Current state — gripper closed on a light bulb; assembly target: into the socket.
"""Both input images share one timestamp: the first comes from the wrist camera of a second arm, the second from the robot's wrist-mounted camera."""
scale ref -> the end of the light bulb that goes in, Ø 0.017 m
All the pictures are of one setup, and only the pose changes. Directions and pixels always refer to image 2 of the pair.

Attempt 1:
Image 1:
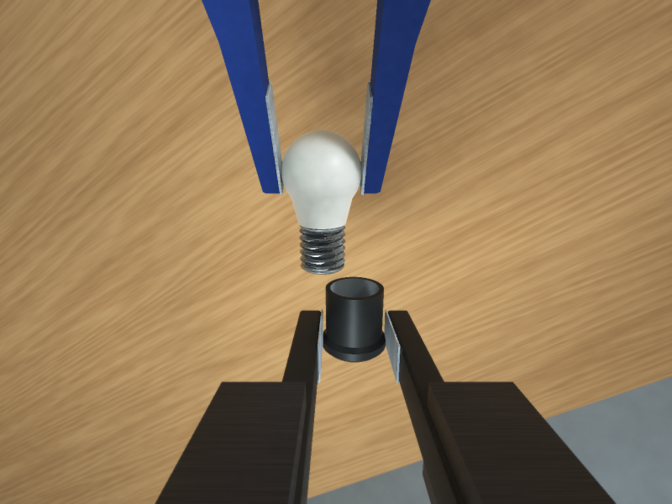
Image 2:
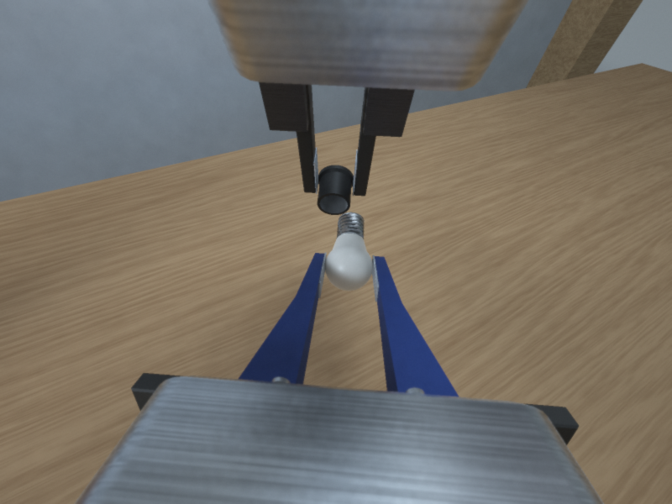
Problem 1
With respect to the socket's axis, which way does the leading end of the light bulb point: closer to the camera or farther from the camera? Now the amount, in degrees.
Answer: farther, 3 deg
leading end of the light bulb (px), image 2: [351, 220]
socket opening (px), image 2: [333, 204]

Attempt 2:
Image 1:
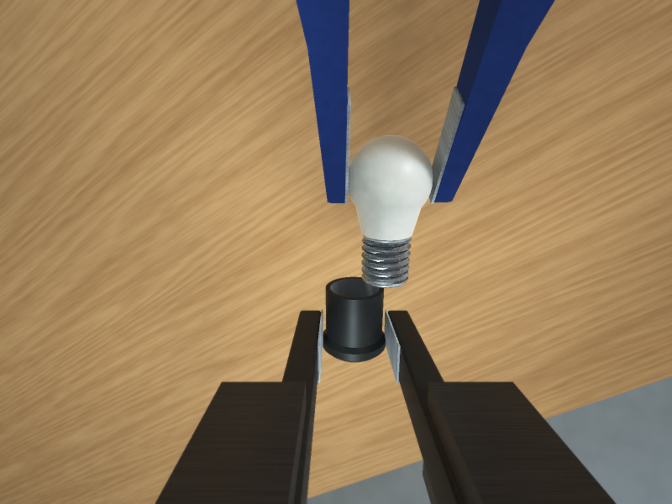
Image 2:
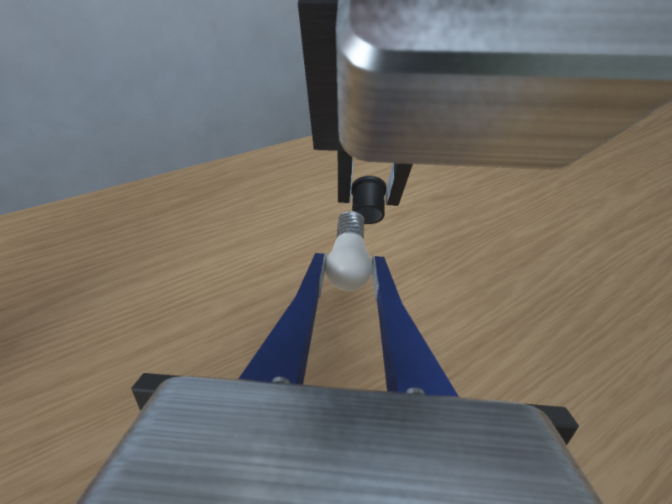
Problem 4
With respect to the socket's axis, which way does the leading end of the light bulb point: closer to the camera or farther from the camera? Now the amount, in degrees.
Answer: farther, 3 deg
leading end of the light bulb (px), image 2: [351, 218]
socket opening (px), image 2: [368, 215]

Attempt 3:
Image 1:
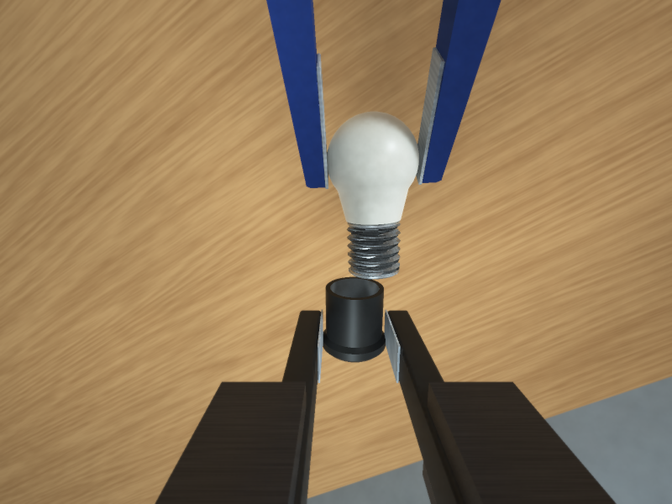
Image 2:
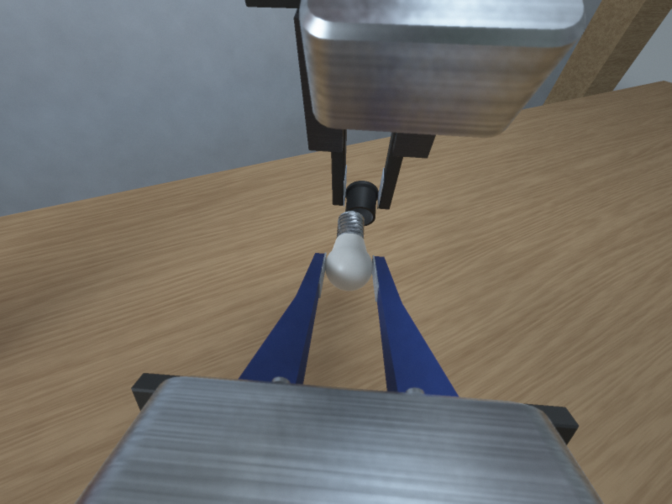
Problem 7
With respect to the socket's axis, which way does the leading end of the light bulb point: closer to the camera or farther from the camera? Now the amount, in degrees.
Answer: closer, 2 deg
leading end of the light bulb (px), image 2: [351, 218]
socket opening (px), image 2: [360, 216]

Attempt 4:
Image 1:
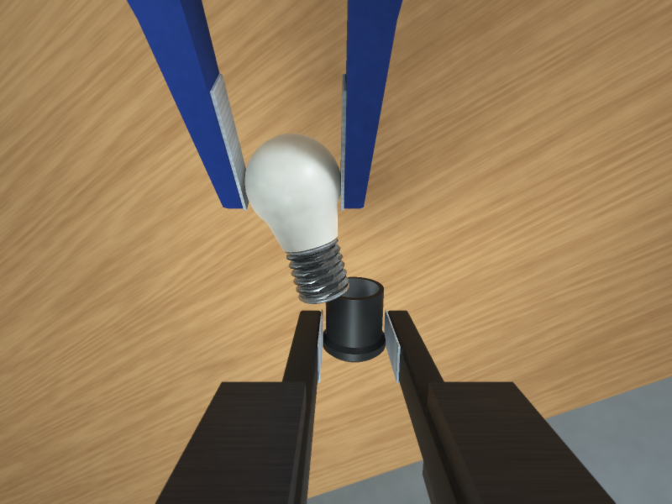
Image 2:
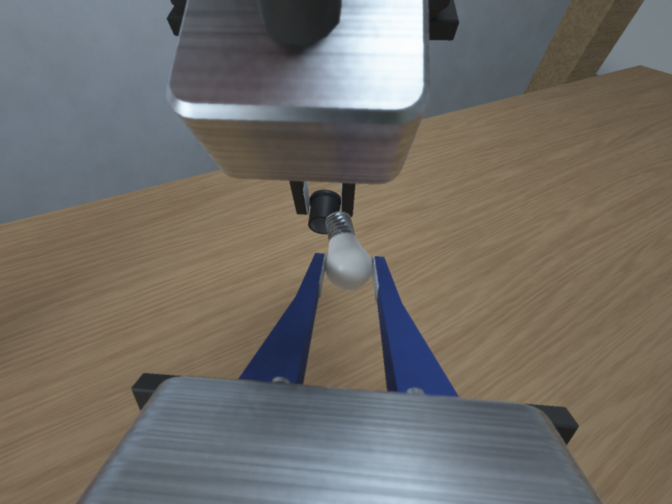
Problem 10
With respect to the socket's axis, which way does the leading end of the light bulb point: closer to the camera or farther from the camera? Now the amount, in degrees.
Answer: farther, 1 deg
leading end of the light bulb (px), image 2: [337, 219]
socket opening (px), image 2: [323, 225]

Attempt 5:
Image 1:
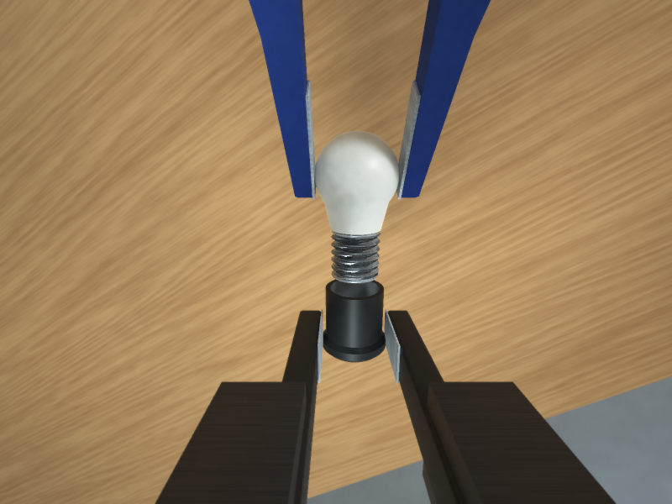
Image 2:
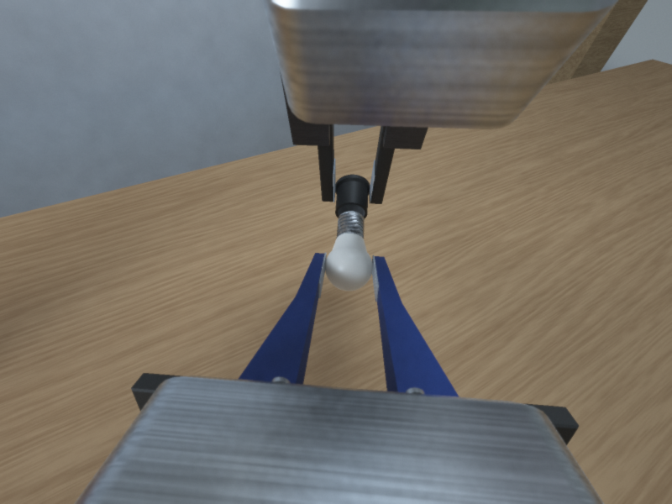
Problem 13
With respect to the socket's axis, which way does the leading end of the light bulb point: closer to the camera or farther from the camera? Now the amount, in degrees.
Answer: 0 deg
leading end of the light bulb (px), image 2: [351, 218]
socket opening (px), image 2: [351, 213]
